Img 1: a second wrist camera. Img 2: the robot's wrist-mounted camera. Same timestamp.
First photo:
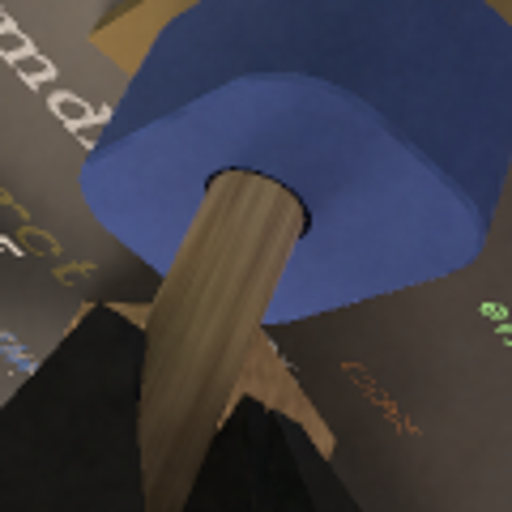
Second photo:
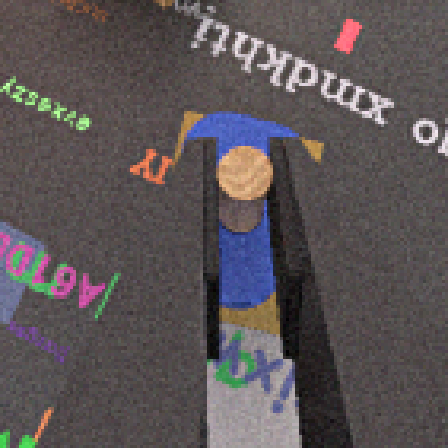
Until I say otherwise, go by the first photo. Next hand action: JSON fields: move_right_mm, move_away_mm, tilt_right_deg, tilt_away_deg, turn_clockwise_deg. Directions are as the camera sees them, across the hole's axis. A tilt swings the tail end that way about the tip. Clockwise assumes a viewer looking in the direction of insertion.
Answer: {"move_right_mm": 0.1, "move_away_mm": 0.3, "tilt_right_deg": 0, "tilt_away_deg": 0, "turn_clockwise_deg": 0}
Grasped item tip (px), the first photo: (256, 204)
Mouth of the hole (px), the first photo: (257, 205)
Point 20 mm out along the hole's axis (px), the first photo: (167, 399)
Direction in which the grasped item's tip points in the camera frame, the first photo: [0.37, -0.69, 0.62]
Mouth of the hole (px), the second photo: (239, 209)
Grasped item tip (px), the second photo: (240, 210)
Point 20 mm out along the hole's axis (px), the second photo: (242, 190)
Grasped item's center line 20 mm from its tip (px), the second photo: (242, 191)
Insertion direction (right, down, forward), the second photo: [0.01, 0.15, 0.99]
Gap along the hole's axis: 0.2 mm
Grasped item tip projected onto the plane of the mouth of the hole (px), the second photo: (240, 210)
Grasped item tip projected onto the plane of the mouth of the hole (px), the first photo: (257, 203)
